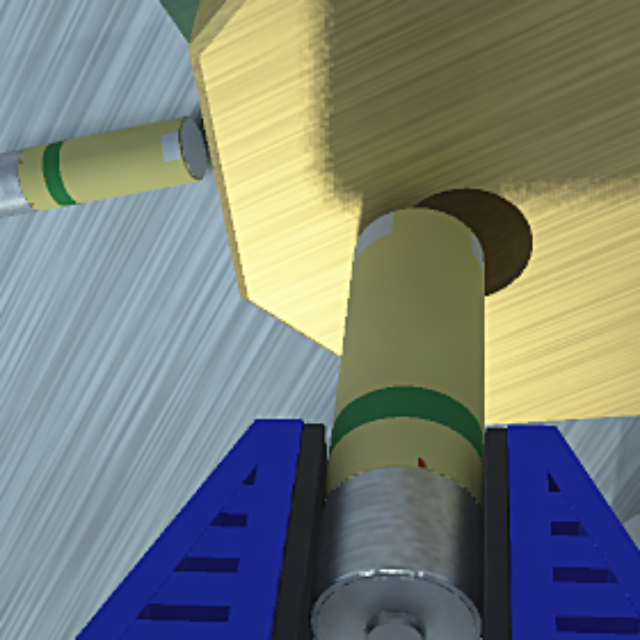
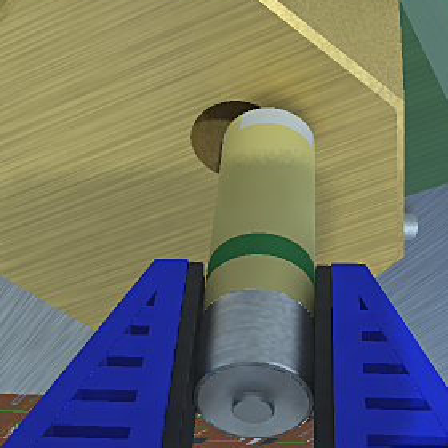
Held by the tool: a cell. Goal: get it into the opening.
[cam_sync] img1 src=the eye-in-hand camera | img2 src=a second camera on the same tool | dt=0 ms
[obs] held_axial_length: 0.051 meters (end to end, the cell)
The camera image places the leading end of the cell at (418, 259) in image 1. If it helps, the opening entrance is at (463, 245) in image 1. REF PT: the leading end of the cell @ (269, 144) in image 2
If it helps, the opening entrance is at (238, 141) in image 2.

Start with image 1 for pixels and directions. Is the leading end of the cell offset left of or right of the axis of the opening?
left

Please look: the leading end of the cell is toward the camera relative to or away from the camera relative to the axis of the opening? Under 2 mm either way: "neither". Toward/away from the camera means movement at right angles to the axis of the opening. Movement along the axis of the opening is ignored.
neither
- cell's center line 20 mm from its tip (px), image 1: (411, 381)
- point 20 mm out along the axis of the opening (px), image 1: (469, 365)
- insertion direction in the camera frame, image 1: [0.00, -0.62, 0.78]
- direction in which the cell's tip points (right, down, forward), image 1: [0.05, -0.62, 0.78]
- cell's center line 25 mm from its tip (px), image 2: (262, 254)
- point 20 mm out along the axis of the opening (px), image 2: (223, 224)
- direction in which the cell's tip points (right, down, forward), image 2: [0.05, -0.62, 0.78]
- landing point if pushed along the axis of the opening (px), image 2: (269, 138)
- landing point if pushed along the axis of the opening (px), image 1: (418, 251)

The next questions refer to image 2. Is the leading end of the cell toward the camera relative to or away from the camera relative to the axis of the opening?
toward

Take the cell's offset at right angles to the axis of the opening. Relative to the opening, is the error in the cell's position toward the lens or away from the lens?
Toward the lens

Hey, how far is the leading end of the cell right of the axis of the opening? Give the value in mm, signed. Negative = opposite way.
+4.8

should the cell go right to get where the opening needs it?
no
